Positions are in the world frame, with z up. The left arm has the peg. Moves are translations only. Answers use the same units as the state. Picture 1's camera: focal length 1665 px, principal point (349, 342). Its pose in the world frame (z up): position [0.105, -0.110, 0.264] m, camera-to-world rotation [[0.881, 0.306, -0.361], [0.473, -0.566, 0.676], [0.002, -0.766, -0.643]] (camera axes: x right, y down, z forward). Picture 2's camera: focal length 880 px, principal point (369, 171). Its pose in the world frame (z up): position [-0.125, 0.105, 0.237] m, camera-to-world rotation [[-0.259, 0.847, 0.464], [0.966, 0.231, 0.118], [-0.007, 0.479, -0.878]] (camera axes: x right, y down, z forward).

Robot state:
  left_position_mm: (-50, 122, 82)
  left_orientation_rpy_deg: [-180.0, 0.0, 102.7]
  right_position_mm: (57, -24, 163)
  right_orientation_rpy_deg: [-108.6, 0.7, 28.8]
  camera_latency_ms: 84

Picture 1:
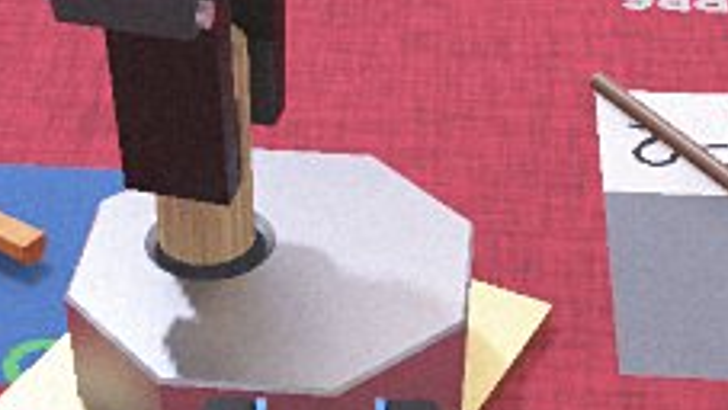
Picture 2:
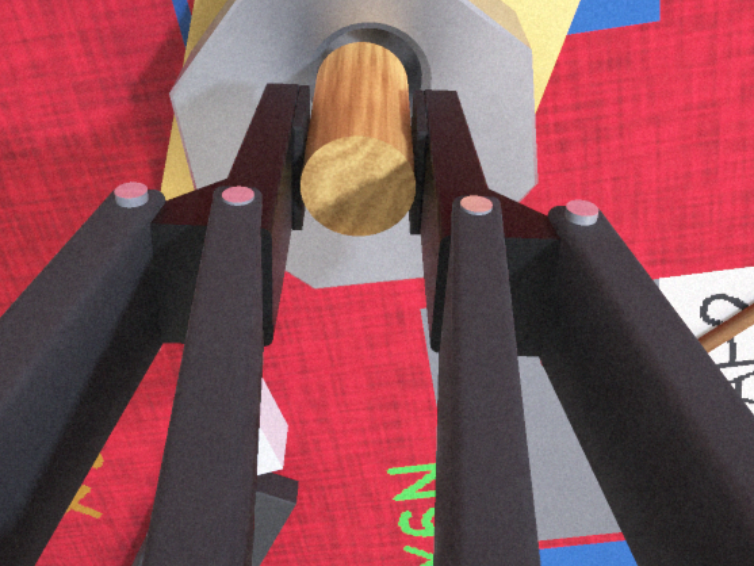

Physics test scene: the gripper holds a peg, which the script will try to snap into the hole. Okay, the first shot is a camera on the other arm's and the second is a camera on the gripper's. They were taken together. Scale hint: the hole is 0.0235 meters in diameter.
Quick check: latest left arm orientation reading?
[-180.0, 0.0, 102.7]
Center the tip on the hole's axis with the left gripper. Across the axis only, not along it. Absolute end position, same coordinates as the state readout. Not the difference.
(-50, 124, 82)
